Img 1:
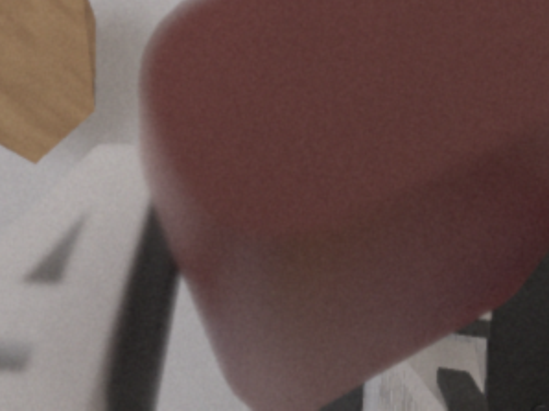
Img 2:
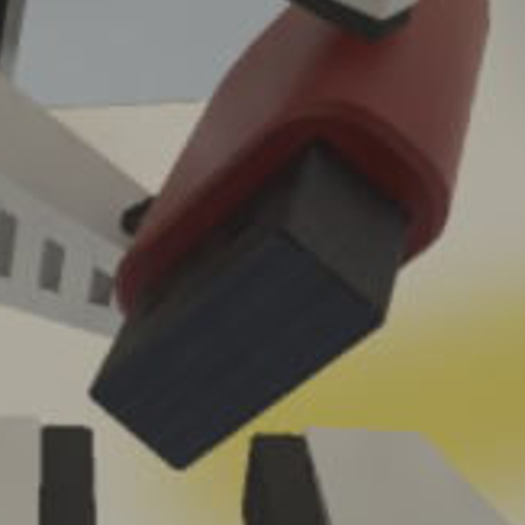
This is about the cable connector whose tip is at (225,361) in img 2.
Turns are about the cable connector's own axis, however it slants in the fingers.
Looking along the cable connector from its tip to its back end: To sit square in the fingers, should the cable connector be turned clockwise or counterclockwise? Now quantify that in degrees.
counterclockwise, 28°
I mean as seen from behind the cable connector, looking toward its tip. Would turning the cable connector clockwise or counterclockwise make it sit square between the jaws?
clockwise
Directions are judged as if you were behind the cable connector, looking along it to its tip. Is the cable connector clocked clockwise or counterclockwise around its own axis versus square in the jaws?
counterclockwise
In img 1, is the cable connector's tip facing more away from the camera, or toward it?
away
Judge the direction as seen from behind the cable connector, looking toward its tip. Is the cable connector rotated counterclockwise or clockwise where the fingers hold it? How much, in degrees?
counterclockwise, 28°
